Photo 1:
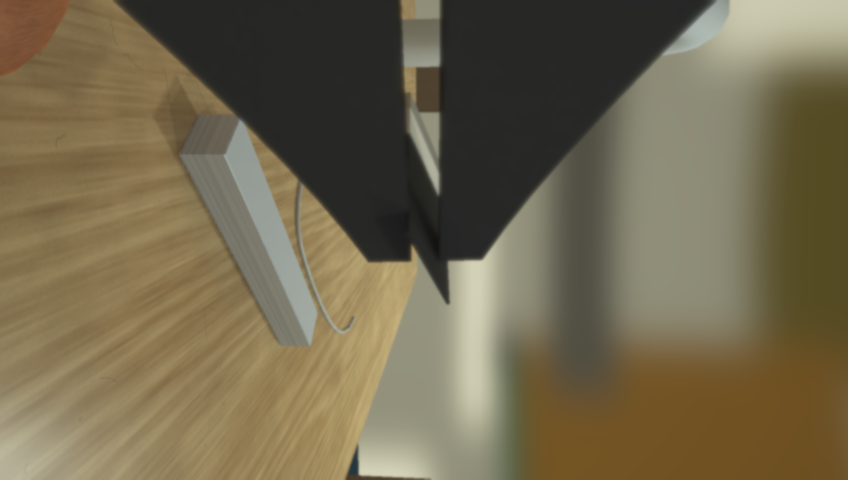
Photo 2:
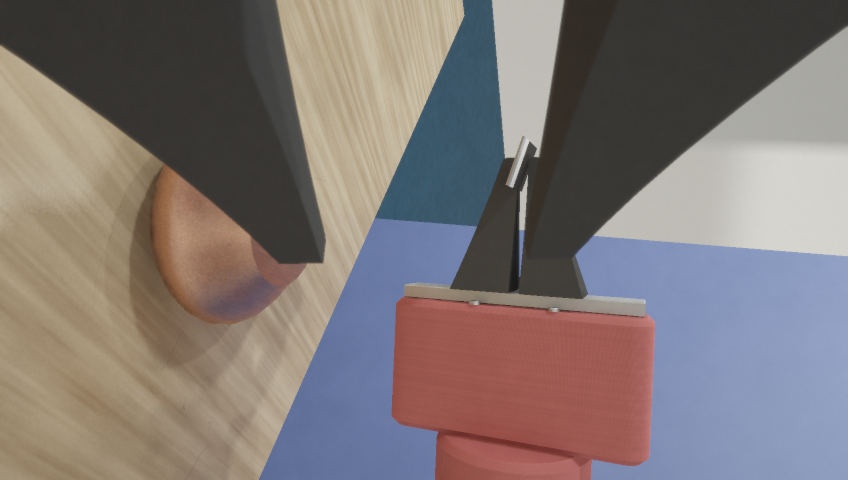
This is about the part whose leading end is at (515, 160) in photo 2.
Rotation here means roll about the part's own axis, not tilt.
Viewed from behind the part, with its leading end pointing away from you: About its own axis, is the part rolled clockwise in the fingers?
No
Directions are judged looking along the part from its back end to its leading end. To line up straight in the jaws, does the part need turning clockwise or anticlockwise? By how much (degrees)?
Clockwise, 17°
